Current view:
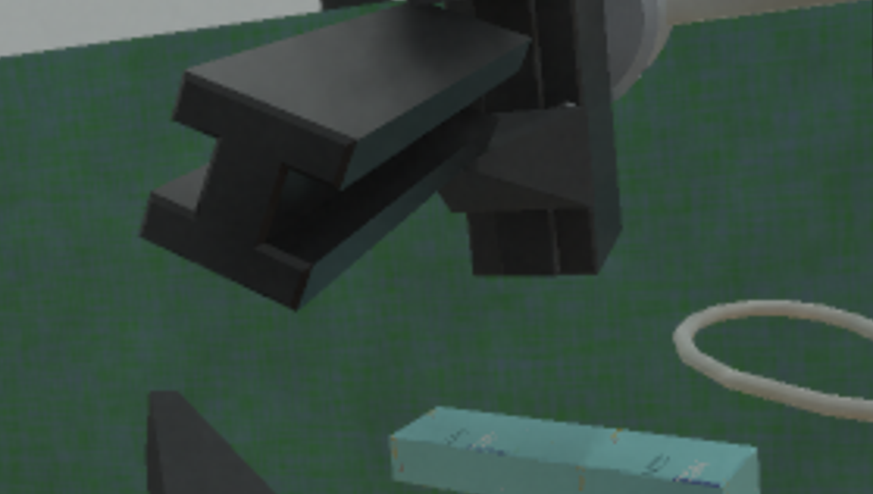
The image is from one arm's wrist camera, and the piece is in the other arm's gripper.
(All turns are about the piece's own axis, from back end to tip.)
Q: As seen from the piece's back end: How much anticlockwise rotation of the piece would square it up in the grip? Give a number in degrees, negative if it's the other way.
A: -27
